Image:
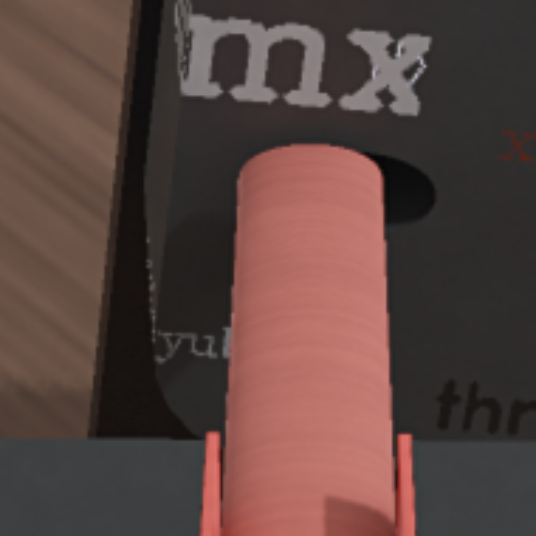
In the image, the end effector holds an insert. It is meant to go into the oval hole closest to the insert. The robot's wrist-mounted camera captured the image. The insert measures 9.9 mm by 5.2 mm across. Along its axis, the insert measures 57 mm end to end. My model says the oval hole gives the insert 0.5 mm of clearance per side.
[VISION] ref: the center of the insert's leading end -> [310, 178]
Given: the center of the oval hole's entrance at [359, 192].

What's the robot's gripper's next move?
Swing the insert's rear end 4 deg right, pivoting on its leading end. Roll it 7 deg clockwise, as seen from its rear end. Shift the insert 3 mm right and 3 mm farther from the camera. Then push it straight in.

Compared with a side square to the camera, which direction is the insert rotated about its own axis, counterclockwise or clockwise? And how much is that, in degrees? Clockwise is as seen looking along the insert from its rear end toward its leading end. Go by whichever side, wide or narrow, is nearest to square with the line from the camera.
0 deg
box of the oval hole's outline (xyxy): [282, 152, 436, 232]
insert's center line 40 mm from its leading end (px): [308, 490]
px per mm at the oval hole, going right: 14.2
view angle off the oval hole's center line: 27 deg
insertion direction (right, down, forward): [-0.07, -0.55, 0.83]
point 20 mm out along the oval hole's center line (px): [386, 332]
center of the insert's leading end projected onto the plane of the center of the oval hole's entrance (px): [308, 168]
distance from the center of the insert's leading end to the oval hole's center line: 4 mm
